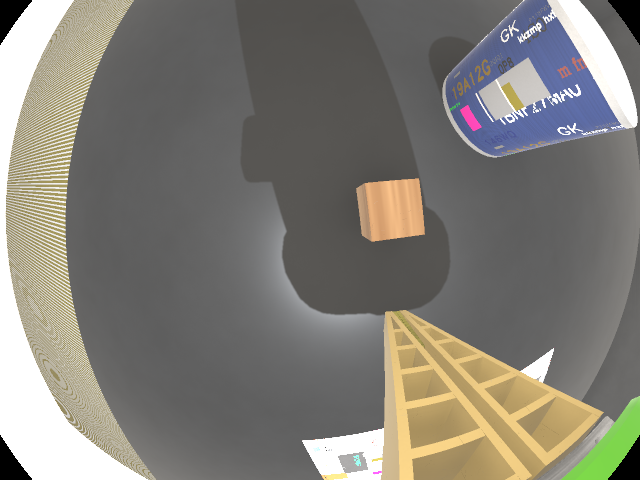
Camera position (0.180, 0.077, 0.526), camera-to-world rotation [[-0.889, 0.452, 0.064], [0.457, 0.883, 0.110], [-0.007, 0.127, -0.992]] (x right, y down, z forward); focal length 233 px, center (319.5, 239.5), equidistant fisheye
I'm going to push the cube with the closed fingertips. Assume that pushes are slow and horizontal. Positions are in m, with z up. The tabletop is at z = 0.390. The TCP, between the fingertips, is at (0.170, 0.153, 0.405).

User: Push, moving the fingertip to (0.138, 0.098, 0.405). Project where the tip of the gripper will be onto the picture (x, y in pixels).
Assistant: (407, 211)

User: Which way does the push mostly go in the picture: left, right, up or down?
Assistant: up

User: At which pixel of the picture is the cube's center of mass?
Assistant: (388, 209)

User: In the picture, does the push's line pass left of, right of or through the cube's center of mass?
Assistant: Right of it

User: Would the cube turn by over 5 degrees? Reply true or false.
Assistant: true
